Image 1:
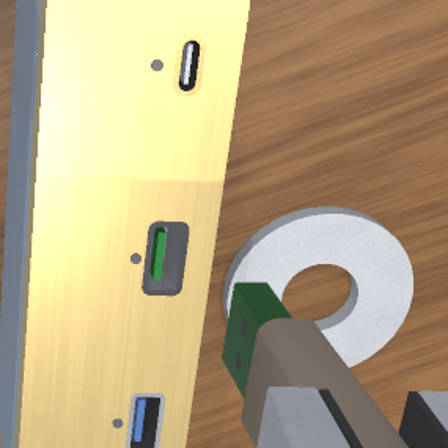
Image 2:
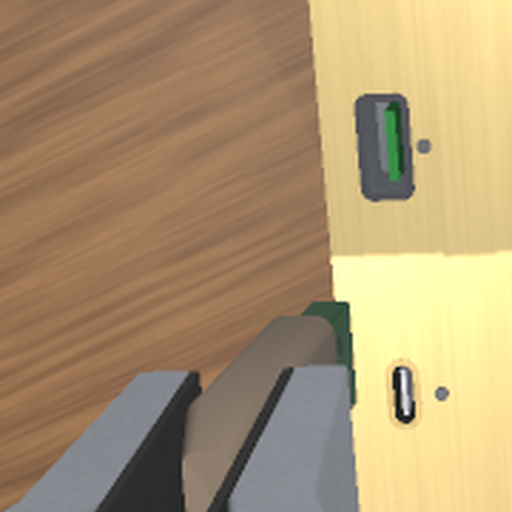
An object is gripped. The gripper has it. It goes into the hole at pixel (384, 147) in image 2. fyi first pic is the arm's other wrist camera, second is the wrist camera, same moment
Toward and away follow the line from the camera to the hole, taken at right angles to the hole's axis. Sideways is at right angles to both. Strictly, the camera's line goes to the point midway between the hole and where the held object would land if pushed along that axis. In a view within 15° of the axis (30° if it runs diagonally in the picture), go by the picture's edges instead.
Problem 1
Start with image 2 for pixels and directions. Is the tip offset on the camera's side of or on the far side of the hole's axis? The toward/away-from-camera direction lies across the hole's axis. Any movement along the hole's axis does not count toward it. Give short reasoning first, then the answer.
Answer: Image 2: tip at (334, 352), hole at (384, 147)
Image 1: tip at (243, 320), hole at (165, 259)
Let g be the gap along the axis, d the offset away from image 2's camera, and s the offset to the right in image 2
s ≈ 6.0 mm
In image 2 it looks 22.8 mm out along the axis: 0.27 g + 0.96 d - 0.05 s = 22.8
In image 1 it looks 11.3 mm out along the axis: 0.47 g - 0.48 d - 0.74 s = 11.3
Solving: g = 45.1 mm, d = 11.4 mm
Final answer: Far side

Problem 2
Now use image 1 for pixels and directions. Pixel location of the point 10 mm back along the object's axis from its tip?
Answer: (270, 363)

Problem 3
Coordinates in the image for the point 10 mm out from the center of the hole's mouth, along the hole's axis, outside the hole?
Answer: (176, 284)

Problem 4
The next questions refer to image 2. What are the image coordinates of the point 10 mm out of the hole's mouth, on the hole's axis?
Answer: (374, 165)

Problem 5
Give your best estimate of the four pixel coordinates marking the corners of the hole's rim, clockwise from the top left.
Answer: (362, 102), (399, 101), (406, 191), (369, 193)

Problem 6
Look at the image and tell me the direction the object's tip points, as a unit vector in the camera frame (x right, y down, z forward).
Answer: [0.10, -0.23, 0.97]

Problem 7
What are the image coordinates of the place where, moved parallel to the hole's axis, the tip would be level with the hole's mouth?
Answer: (387, 240)

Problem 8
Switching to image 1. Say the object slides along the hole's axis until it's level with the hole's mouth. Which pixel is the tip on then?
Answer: (177, 192)

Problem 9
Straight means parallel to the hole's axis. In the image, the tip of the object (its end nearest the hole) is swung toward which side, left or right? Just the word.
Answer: left

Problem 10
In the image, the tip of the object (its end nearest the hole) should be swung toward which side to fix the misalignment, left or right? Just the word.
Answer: right
